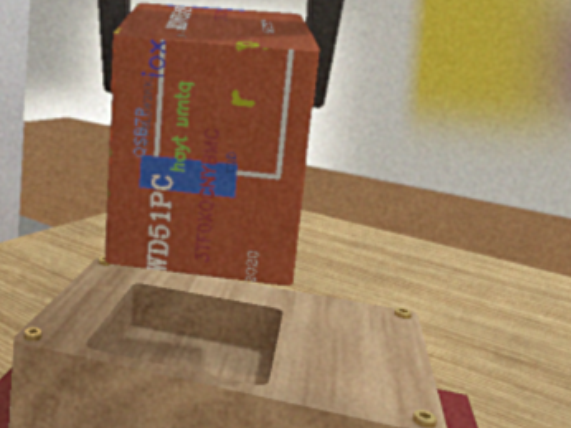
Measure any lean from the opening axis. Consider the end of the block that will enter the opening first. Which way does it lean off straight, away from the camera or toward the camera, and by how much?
Away from the camera, 11°

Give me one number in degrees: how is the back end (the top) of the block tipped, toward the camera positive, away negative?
+11°

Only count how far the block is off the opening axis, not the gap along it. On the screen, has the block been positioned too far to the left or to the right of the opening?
It has been positioned too far to the right.

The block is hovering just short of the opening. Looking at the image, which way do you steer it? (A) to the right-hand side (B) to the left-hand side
B

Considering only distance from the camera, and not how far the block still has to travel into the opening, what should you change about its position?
Move it farther from the camera

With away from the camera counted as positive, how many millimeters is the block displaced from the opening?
-2.8 mm

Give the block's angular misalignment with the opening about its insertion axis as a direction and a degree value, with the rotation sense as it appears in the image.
anticlockwise 9 deg

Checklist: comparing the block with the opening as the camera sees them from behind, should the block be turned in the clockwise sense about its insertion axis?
Yes

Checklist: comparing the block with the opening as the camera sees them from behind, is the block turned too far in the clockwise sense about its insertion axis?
No
